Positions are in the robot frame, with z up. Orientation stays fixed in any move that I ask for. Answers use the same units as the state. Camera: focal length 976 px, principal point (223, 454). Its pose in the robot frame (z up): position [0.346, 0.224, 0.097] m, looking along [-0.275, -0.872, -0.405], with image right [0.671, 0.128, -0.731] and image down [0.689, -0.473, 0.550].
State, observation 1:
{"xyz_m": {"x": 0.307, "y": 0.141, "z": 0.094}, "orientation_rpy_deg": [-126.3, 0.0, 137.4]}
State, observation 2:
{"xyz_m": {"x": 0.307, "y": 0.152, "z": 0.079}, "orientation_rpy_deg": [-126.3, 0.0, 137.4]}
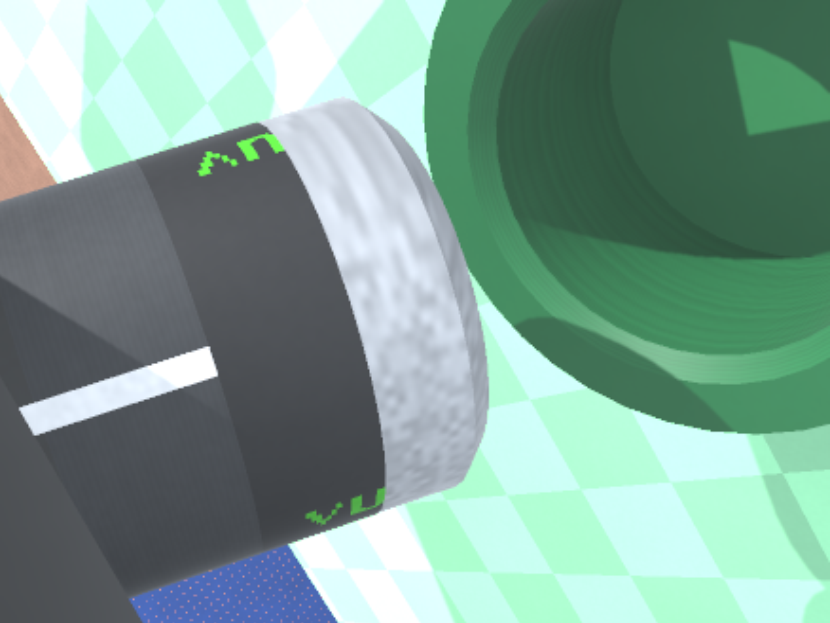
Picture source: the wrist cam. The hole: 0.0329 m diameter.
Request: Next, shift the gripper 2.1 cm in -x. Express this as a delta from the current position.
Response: {"x": -0.021, "y": 0.000, "z": 0.000}

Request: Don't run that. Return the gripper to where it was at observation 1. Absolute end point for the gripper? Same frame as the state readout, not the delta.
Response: {"x": 0.307, "y": 0.141, "z": 0.094}

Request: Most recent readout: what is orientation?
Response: [-126.3, 0.0, 137.4]

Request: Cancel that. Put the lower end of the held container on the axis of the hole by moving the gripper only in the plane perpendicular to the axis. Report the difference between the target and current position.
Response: {"x": 0.008, "y": 0.008, "z": 0.000}
